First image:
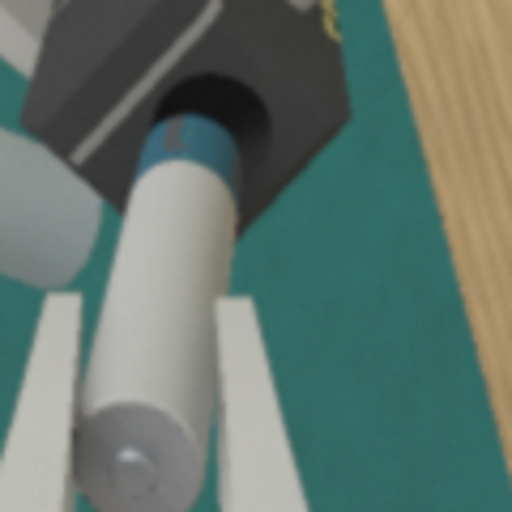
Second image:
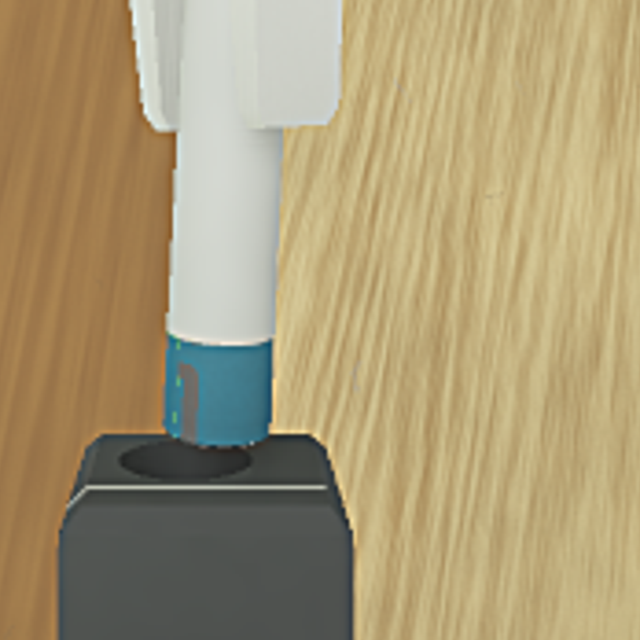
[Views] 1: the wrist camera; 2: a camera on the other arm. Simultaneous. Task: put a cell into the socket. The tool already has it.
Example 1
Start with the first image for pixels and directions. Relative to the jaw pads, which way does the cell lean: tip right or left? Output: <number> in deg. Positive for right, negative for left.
7

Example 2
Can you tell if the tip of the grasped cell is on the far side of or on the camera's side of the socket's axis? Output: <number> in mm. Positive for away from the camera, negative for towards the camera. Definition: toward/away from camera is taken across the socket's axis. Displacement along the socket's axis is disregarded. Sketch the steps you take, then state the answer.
The first image: tip at (192, 163), socket at (212, 132)
The second image: tip at (216, 431), socket at (185, 459)
Let g be the gap along the axis, d the offset away from the first image's camera, and s the offset to the right in the first image
s ≈ -2.0 mm
In the first image it looks 3.1 mm out along the axis: 0.46 g + 0.89 d + 0.01 s = 3.1
In the second image it looks 2.5 mm out along the axis: 0.96 g + 0.17 d + 0.21 s = 2.5
Solving: g = 2.7 mm, d = 2.1 mm
Final answer: 2.1

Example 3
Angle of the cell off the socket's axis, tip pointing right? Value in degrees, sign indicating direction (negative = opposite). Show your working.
Tip at (192, 163)
30 mm back along its center line: (157, 347)
If it were straight, that would be at (181, 347)
The difference has a component of 24.1 px left
At about 11.84 px/mm, that's 24.1 / 11.84 = 2.0 mm
Its rear end leans asin(2.0 / 30) = 4° that way, so its tip points right
Final answer: 4

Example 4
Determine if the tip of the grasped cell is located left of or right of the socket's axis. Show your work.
Tip at (192, 163), socket at (212, 132)
Gap along the axis ≈ 2.6 mm
Pushed straight in, it lands at (192, 150)
Its miss has a component of 18.8 px left
Scale that way ≈ 9.49 px/mm
Offset = 18.8 / 9.49 = 2.0 mm
Final answer: left
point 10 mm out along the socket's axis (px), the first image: (210, 182)
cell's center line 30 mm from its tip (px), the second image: (231, 116)
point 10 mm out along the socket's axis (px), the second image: (186, 350)
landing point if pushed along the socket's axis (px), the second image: (216, 459)

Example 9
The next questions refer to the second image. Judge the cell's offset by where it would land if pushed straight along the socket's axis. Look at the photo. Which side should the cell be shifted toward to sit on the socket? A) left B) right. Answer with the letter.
A
